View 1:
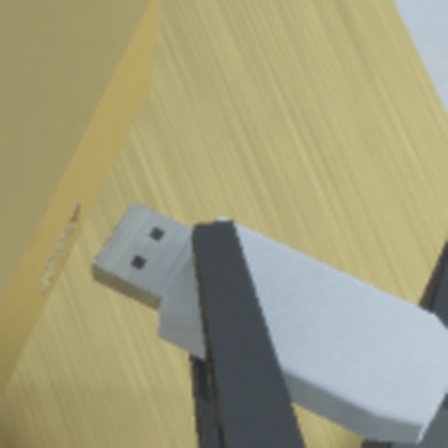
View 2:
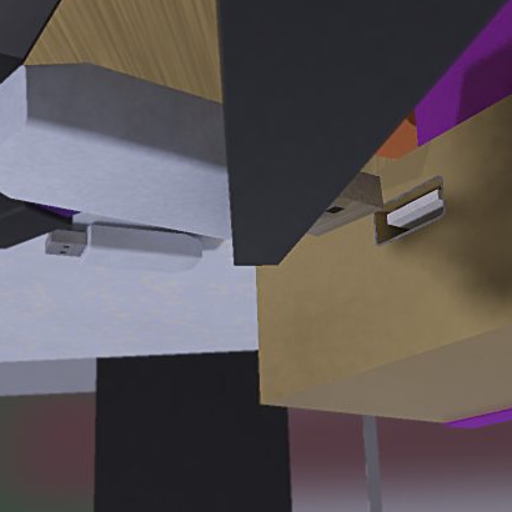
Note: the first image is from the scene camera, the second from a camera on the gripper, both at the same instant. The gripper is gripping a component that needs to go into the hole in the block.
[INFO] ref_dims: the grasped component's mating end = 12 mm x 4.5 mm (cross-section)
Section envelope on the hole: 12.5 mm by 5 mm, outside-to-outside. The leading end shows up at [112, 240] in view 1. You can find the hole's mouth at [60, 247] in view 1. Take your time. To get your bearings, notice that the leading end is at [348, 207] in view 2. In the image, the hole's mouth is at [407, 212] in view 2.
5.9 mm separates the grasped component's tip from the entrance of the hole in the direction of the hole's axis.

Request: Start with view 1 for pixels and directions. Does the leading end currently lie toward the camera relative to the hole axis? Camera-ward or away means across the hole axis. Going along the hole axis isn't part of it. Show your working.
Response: View 1: leading end at [112, 240], hole at [60, 247]
View 2: leading end at [348, 207], hole at [407, 212]
Let g be the gap along the axis, d the offset away from view 1's camera, and s the offset downward in view 1
s ≈ -3.5 mm
In view 1 it looks 6.4 mm out along the axis: 0.98 g + 0.18 d = 6.4
In view 2 it looks 1.3 mm across the axis (down is positive): -0.51 d - 0.86 s = 1.3
Solving: g = 5.9 mm, d = 3.4 mm
So: No
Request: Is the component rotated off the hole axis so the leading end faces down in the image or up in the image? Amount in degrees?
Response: Up, 5°
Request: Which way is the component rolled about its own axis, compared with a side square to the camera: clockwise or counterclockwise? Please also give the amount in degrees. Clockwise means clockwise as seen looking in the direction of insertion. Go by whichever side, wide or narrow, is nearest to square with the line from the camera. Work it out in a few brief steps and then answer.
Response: Across its leading end, its midline runs from [90, 272] to [133, 208]
Square to the camera, that would run from [93, 278] to [130, 201]
So it's rolled about 29° clockwise
So: Clockwise, 29°
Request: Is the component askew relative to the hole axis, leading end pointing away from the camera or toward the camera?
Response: Away
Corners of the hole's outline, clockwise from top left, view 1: [78, 202], [77, 221], [42, 292], [43, 274]
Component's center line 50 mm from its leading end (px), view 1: [435, 393]
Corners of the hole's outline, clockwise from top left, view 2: [374, 211], [440, 176], [444, 213], [377, 245]
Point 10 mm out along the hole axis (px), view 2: [347, 197]
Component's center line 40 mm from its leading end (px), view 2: [88, 143]
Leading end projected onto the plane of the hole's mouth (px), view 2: [382, 215]
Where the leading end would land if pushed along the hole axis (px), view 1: [73, 225]
